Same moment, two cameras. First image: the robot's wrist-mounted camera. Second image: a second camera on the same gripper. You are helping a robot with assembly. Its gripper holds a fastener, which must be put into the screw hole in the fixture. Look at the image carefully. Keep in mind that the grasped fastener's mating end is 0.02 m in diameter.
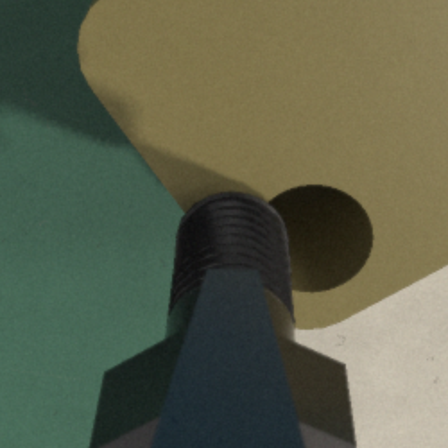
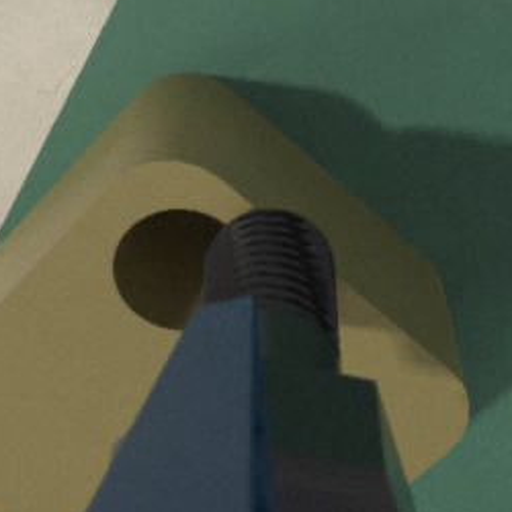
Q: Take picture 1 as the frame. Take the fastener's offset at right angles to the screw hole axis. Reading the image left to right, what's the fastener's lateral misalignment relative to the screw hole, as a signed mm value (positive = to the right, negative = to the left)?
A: -13.9 mm
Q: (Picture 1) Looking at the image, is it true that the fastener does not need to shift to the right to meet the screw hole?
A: No
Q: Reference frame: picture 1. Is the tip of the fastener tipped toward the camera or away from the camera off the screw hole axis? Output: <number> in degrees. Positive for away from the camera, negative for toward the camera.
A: 0.0
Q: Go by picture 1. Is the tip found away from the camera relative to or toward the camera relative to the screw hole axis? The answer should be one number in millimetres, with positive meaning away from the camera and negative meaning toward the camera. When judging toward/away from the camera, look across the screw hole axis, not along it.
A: -1.7
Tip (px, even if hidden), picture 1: (232, 239)
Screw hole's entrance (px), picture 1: (311, 240)
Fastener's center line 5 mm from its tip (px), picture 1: (232, 253)
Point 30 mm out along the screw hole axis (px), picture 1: (321, 332)
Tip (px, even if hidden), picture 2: (270, 263)
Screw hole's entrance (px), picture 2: (181, 271)
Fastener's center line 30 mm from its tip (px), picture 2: (267, 370)
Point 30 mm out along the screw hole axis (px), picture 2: (165, 377)
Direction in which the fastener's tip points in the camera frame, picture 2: [0.03, -0.49, 0.87]
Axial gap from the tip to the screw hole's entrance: 1.8 mm
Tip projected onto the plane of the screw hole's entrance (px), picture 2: (270, 258)
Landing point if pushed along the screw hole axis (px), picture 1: (232, 234)
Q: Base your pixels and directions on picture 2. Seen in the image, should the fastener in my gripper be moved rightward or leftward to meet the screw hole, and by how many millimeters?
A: Leftward, 13.5 mm
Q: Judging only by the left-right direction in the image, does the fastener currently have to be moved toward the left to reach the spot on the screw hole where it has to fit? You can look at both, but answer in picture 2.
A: Yes
